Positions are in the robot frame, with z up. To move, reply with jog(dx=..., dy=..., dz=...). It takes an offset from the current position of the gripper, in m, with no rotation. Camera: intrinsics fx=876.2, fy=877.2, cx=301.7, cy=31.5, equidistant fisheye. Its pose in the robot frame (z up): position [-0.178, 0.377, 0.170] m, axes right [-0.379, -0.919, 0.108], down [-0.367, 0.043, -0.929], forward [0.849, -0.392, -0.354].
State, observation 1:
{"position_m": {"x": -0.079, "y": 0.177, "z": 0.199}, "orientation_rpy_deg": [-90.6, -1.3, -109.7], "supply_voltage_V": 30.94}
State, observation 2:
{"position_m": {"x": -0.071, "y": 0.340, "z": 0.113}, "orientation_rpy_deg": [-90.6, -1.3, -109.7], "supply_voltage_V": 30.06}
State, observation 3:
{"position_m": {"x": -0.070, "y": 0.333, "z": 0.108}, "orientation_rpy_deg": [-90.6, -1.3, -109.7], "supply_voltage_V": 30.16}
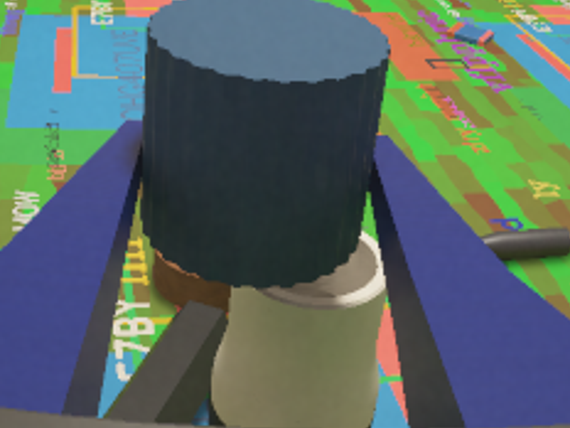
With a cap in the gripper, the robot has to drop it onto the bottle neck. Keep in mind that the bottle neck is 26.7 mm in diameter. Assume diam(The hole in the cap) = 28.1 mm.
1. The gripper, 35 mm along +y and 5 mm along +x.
jog(dx=0.005, dy=0.035, dz=0.000)

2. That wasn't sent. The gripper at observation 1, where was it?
{"x": -0.079, "y": 0.177, "z": 0.199}

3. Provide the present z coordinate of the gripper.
0.108 m

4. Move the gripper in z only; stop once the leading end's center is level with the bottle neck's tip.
jog(dx=0.000, dy=0.000, dz=-0.013)
